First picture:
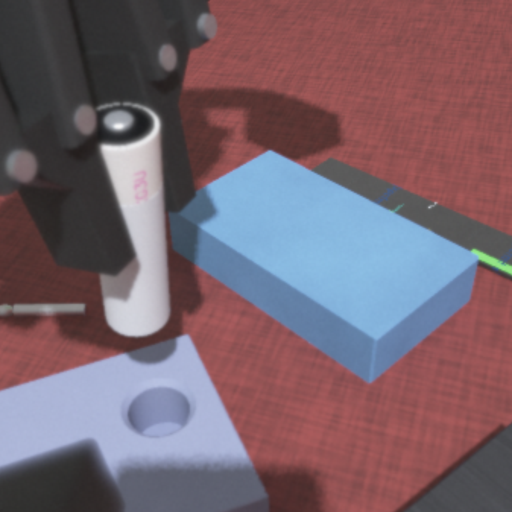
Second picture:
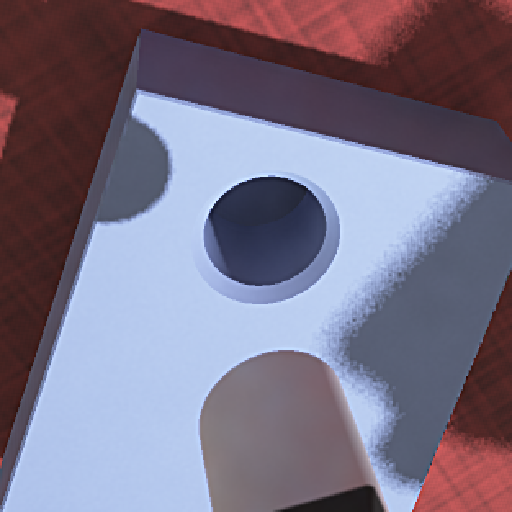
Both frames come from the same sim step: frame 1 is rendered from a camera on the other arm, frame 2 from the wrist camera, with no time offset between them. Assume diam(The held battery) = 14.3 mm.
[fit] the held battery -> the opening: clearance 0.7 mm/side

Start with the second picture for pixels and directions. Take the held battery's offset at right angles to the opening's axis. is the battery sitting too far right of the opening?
no
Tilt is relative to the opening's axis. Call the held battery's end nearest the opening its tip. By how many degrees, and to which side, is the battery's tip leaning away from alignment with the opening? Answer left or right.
5 degrees, left
